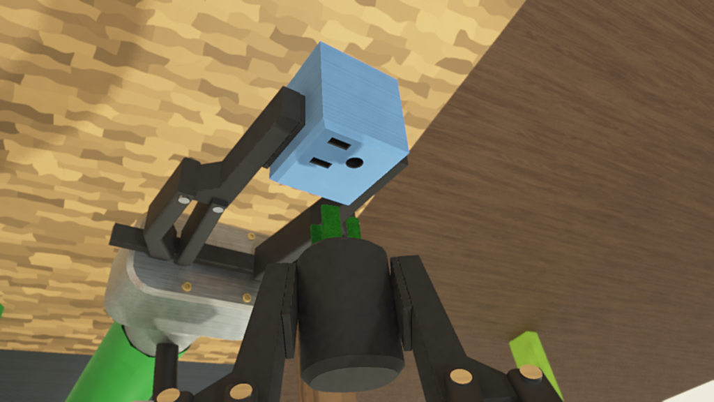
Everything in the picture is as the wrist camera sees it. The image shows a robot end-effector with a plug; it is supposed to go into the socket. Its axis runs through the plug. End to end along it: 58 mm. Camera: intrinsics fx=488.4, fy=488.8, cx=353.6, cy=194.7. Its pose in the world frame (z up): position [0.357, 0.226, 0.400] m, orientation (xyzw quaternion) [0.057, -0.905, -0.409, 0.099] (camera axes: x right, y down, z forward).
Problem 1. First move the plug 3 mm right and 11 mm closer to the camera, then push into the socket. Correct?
Not yet. Swing the plug's tail end 2 degrees left and 2 degrees farther from the camera, pivoting on its tip. Twist it 13 degrees clockwise, as seen from its tail end. Then make that move, and slide it straight in.
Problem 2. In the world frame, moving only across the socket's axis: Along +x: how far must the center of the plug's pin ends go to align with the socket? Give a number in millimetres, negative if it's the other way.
-1
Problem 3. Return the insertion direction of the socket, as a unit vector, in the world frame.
[-0.05, -0.12, -0.99]
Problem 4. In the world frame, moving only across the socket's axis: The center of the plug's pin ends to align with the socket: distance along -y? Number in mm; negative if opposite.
+11
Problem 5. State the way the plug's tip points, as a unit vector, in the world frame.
[-0.02, -0.07, -1.00]
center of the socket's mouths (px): (341, 158)
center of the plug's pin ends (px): (337, 217)
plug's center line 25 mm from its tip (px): (343, 278)
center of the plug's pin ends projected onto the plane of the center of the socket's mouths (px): (335, 175)
